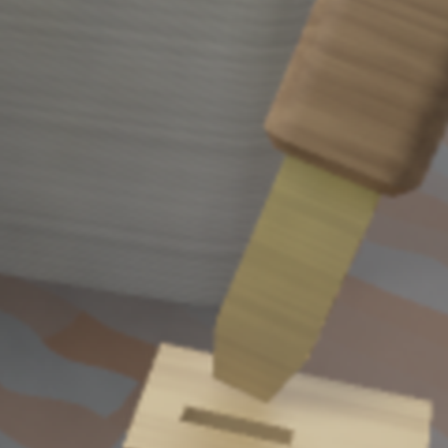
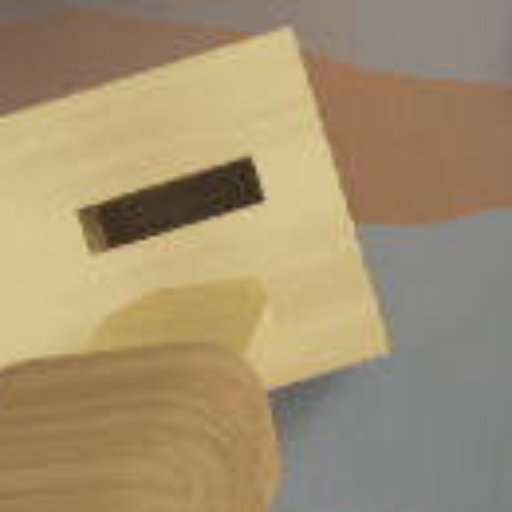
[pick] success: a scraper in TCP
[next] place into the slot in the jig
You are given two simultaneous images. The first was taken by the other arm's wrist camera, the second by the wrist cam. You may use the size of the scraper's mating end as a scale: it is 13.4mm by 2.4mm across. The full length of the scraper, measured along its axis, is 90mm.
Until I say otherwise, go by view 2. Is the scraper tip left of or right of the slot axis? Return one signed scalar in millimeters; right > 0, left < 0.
2.9
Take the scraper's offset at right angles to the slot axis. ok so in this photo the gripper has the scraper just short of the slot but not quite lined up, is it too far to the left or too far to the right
too far to the right
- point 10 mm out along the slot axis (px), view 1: [249, 363]
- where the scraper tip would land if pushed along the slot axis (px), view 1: [239, 395]
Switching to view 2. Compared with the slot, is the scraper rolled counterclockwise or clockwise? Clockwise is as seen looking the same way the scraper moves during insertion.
clockwise
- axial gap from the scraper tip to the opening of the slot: 1.1 mm
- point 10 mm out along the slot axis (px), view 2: [163, 206]
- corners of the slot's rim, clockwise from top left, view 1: [185, 405], [294, 429], [290, 446], [179, 420]
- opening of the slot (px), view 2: [170, 205]
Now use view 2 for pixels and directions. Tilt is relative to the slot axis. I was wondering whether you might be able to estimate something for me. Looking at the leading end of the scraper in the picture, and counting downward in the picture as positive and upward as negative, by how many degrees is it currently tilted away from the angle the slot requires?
-16°
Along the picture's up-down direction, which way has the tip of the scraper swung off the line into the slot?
Upward
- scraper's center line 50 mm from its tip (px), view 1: [387, 51]
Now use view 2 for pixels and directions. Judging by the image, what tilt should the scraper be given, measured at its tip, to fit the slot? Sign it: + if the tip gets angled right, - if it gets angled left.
-7°
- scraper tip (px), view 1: [240, 389]
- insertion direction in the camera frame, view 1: [-0.07, 0.86, 0.51]
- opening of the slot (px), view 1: [237, 425]
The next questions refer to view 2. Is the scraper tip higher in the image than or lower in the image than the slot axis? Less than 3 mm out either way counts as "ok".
lower
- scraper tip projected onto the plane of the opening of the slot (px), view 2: [206, 289]
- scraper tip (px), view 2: [206, 289]
